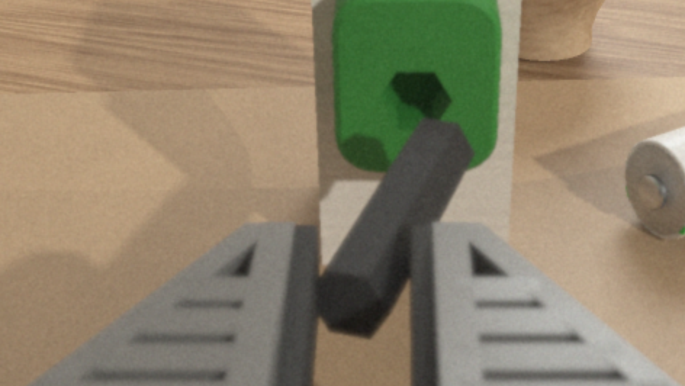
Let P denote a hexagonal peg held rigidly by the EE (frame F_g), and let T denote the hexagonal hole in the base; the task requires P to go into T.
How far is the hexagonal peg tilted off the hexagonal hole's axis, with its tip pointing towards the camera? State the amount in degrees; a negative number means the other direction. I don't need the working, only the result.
-1
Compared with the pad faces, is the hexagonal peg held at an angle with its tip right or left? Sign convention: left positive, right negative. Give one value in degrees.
-17
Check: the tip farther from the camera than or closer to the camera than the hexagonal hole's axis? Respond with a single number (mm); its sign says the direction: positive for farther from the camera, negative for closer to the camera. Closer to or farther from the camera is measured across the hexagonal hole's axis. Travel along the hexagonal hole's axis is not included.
0
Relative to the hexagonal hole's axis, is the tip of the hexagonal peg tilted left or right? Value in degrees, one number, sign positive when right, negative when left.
17
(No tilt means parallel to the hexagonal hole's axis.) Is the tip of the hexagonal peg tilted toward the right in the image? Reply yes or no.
yes
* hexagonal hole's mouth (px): [415, 100]
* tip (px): [440, 147]
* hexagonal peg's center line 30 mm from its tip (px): [349, 303]
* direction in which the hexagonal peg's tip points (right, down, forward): [0.29, -0.49, 0.82]
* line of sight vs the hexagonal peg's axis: 32°
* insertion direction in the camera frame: [0.00, -0.52, 0.85]
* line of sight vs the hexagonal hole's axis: 27°
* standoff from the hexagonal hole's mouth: 11 mm
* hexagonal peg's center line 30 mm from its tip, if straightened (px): [449, 314]
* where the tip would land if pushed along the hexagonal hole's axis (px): [437, 102]
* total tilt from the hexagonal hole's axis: 17°
